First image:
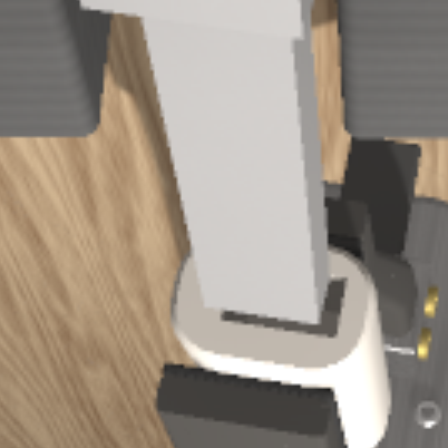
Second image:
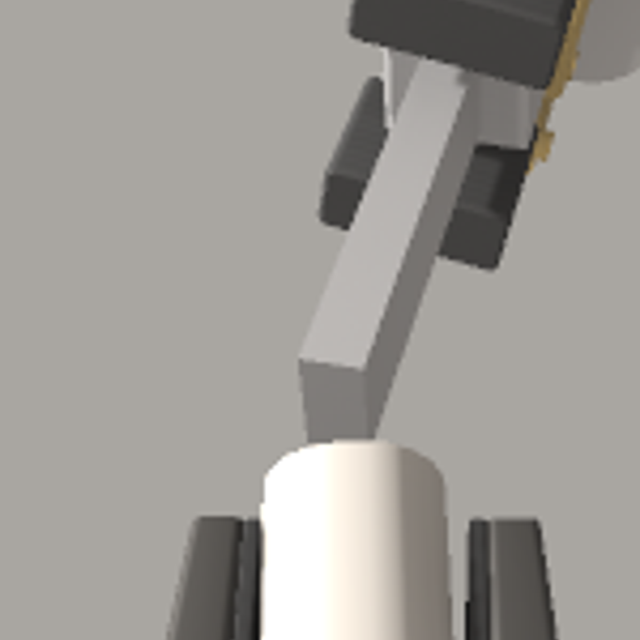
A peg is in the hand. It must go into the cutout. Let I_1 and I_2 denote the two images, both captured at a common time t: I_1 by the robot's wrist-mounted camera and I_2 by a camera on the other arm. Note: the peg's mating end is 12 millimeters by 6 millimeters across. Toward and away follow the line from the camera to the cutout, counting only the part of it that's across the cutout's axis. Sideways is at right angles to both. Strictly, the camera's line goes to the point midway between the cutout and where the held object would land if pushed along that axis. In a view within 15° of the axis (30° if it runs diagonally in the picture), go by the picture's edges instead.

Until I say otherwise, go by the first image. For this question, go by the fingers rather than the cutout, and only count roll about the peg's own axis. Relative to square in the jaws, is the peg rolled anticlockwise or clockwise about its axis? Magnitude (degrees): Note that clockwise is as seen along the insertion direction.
clockwise, 10°
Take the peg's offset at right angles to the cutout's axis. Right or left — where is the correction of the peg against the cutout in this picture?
Right
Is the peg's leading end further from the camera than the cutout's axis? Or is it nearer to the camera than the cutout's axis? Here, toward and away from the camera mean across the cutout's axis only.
nearer
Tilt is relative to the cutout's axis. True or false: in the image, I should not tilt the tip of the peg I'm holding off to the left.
True
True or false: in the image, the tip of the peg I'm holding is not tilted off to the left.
False
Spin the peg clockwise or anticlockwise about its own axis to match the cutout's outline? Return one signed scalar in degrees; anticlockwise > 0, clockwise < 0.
0
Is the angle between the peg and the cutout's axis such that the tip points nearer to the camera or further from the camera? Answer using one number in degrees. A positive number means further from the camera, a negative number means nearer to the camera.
-14
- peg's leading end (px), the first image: (267, 291)
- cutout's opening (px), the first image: (283, 298)
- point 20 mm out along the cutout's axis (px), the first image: (263, 243)
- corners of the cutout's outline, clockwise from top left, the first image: (232, 259), (347, 277), (336, 338), (220, 319)
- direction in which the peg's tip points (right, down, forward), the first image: [0.00, 0.45, 0.90]
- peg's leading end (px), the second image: (334, 408)
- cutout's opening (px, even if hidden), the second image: (363, 508)
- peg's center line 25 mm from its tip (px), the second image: (401, 227)
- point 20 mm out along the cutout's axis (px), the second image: (360, 337)
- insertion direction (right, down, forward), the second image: [0.04, 0.86, -0.51]
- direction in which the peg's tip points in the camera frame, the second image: [-0.23, 0.83, -0.51]
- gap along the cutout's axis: 1.15 cm
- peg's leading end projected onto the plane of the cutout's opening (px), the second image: (334, 509)
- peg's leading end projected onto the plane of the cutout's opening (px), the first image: (279, 319)
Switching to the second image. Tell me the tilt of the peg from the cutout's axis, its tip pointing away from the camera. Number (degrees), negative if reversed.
-1
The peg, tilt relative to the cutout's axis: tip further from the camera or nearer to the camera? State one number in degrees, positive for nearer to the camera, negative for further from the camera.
1
